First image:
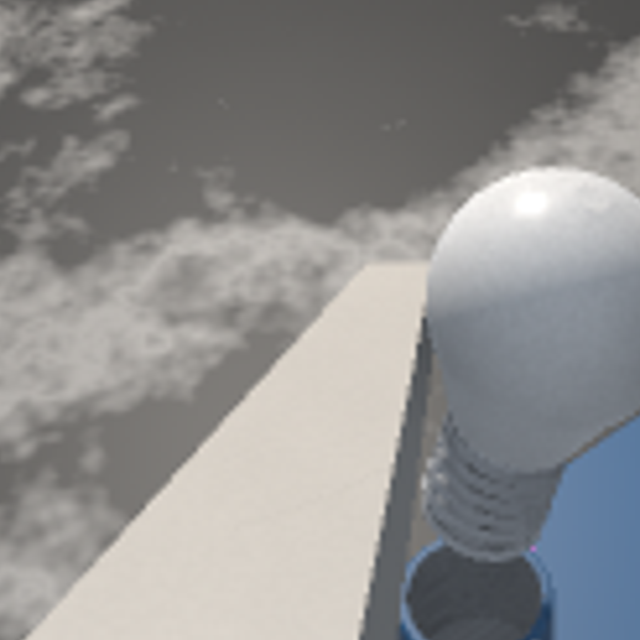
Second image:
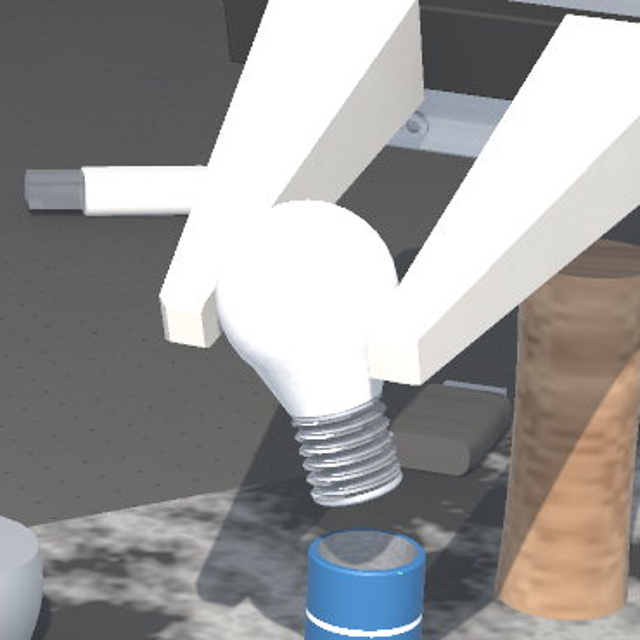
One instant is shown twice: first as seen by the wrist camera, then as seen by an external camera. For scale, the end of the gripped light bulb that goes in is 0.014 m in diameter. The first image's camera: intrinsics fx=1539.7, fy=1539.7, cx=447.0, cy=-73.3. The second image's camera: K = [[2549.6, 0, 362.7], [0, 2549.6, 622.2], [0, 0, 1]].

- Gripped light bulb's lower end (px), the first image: [479, 511]
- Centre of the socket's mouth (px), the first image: [474, 594]
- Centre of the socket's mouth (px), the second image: [367, 550]
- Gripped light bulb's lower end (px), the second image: [358, 489]
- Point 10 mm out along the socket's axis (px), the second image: [370, 487]
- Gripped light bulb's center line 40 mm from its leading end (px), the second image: [289, 225]
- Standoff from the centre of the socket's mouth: 10 mm
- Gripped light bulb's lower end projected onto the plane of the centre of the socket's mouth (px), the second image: [354, 554]
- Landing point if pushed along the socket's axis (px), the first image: [483, 575]
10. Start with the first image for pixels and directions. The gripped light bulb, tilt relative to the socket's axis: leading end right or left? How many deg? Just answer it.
Left, 17°
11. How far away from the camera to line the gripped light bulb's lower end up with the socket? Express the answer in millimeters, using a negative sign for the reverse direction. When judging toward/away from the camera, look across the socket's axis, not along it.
-2
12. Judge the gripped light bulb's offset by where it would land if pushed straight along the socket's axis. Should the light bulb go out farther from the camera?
No
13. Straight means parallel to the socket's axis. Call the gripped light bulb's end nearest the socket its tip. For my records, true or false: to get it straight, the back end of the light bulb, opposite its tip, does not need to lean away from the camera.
True
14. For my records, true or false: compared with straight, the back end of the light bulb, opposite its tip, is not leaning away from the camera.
False
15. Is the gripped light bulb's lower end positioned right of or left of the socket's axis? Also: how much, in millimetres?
Right, 1 mm
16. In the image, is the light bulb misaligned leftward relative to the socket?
No
